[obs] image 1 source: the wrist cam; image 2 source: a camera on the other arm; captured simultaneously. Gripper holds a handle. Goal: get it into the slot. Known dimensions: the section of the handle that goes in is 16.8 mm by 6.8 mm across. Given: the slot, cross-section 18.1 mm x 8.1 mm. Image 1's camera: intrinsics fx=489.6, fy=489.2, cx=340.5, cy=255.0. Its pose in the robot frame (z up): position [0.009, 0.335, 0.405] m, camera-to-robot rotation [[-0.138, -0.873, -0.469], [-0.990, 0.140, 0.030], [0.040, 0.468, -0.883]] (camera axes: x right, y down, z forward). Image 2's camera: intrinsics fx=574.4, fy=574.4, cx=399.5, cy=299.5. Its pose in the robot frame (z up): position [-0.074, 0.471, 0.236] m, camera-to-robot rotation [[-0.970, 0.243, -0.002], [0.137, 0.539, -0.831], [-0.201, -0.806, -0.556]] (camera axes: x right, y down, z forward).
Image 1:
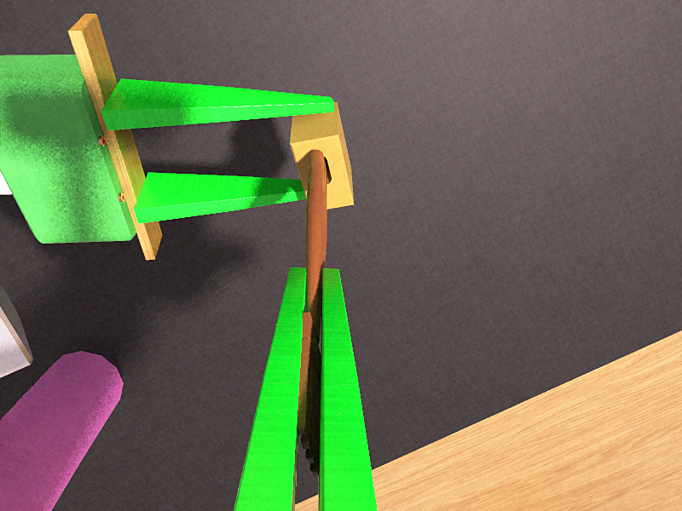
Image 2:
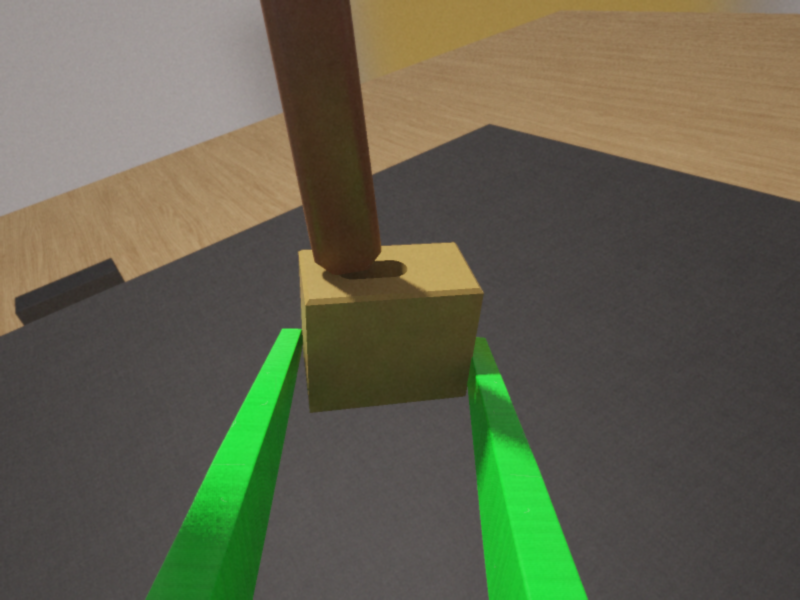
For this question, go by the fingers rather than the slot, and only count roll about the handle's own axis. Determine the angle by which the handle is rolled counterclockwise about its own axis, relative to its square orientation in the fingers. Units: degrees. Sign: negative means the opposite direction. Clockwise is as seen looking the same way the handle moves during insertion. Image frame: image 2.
+12

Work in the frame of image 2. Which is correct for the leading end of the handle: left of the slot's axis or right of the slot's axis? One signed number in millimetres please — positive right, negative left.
-5.5

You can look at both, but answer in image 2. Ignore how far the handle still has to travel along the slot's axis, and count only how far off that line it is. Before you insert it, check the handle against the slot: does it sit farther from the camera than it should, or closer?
Closer

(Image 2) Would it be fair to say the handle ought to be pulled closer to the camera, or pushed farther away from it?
pushed

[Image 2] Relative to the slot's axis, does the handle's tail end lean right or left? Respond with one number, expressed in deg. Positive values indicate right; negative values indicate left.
-9

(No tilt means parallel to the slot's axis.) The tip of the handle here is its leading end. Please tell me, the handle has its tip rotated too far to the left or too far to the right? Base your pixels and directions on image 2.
Too far to the right.

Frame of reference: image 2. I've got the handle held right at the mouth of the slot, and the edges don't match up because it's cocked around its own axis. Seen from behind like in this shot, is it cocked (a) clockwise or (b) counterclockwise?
a

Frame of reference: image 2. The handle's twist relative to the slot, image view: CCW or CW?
CW

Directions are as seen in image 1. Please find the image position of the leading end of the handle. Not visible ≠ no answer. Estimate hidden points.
[318, 162]

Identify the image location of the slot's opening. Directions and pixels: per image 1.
[321, 170]

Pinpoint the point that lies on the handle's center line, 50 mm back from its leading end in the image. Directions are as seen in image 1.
[317, 210]

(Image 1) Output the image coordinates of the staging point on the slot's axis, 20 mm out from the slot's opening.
[321, 193]

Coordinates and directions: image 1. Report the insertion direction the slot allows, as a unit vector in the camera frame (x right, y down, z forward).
[-0.03, -0.68, 0.73]

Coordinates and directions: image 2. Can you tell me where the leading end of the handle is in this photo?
[350, 268]

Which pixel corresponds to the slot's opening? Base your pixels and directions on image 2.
[372, 269]

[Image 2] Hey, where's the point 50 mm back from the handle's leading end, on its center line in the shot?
[314, 56]

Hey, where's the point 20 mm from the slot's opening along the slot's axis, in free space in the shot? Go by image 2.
[375, 196]

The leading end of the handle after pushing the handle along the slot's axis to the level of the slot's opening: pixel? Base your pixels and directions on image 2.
[350, 271]

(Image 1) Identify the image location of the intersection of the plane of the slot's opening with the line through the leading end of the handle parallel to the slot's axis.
[318, 161]

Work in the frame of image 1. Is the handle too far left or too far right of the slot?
left

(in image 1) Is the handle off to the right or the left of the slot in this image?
The left
